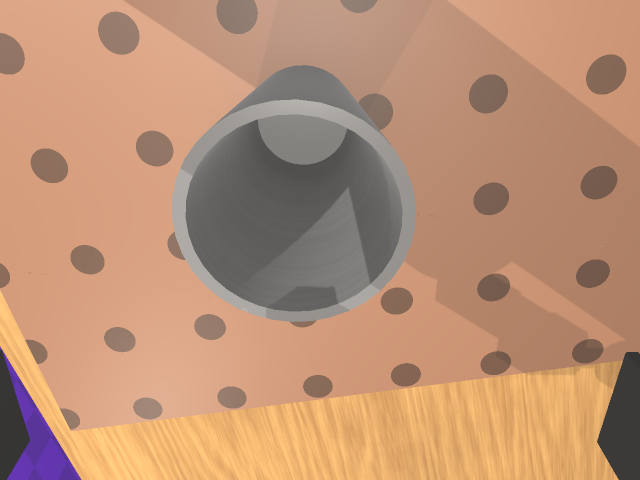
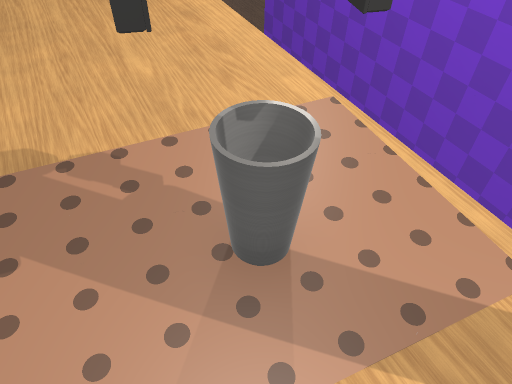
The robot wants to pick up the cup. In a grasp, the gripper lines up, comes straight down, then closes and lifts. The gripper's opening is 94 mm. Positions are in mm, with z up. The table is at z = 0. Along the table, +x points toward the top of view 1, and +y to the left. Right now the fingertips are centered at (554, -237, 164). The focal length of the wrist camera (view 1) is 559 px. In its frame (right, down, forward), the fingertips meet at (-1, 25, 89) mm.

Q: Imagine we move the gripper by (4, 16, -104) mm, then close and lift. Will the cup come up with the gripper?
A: Yes.

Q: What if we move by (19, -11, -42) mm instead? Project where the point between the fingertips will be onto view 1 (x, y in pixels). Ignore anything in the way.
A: (367, 185)

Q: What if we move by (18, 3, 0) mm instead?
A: (293, 302)
